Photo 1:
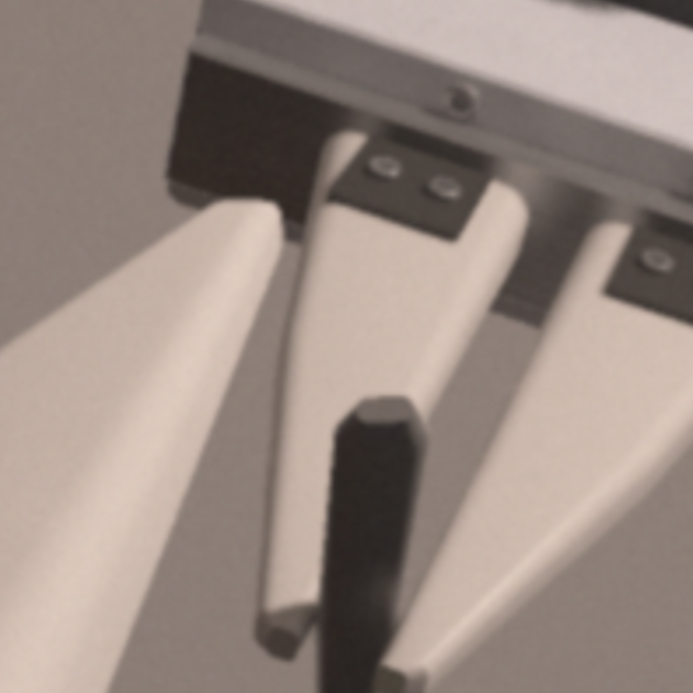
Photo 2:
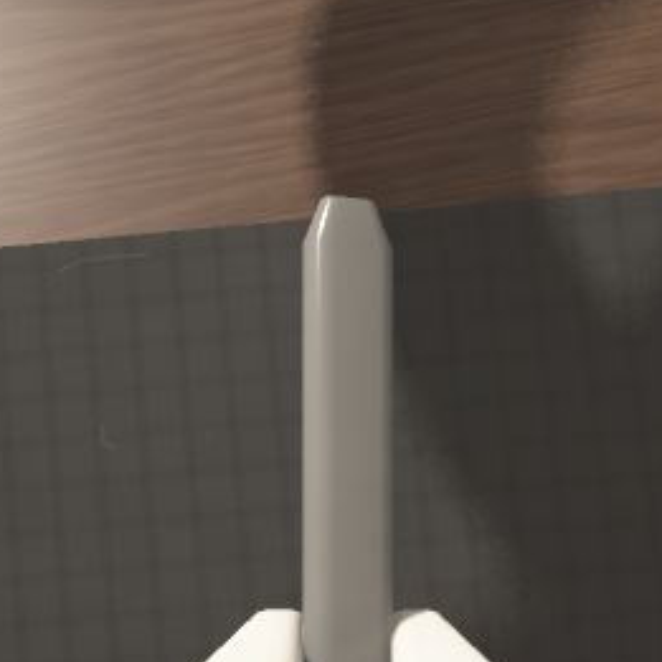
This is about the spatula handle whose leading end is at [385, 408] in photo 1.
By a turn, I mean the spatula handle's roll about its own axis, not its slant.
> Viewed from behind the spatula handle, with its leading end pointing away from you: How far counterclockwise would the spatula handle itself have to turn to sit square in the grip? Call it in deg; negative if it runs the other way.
+26

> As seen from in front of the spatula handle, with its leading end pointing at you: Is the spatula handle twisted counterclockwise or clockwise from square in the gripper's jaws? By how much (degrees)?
counterclockwise, 26 degrees

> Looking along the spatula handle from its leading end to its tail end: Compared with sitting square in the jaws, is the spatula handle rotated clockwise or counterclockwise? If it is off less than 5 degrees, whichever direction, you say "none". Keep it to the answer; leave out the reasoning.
counterclockwise

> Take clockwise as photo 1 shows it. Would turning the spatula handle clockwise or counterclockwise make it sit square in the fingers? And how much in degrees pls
clockwise, 26 degrees
